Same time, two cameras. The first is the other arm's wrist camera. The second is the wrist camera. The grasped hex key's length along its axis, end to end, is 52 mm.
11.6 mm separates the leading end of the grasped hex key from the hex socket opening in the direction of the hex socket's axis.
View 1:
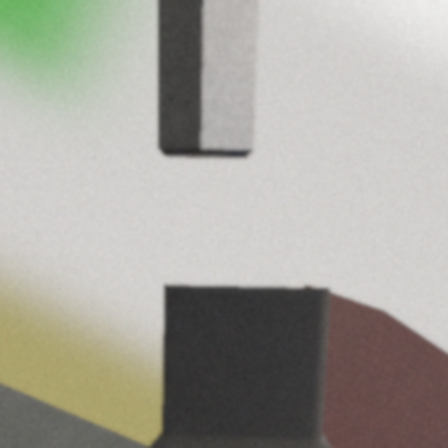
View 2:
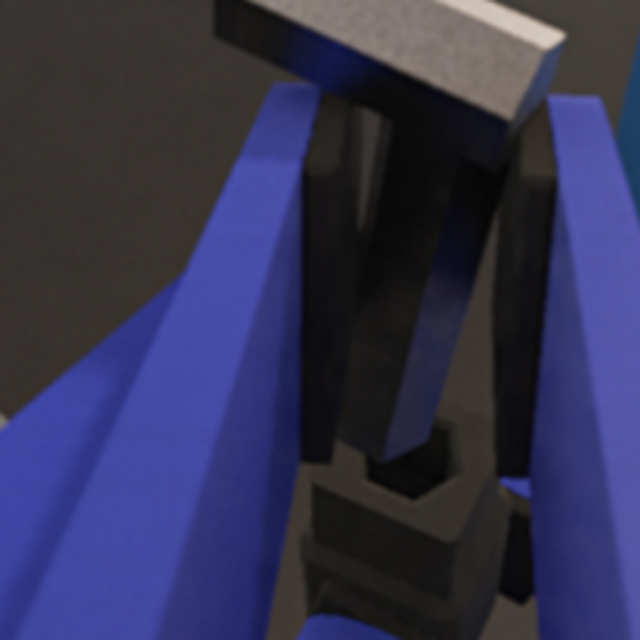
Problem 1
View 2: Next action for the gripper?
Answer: Swing the grasped hex key's back end 6° left and 3° away from the camera, pivoting on its tip. Turn it 3° counterclockwise, as seen from its back end. Move the grasped hex key 0.0030 m right and 0.0033 m away from the camera. Then guide it straight in.
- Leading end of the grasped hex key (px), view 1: (206, 157)
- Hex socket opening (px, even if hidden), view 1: (247, 289)
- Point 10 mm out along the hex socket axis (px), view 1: (251, 174)
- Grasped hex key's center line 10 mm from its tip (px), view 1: (208, 32)
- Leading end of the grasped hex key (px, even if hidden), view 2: (378, 418)
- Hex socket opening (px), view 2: (409, 452)
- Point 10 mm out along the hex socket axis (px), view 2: (411, 398)
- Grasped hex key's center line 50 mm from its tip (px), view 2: (469, 36)
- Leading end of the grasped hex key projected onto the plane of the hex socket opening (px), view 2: (378, 480)
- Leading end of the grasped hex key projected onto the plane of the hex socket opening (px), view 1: (203, 288)
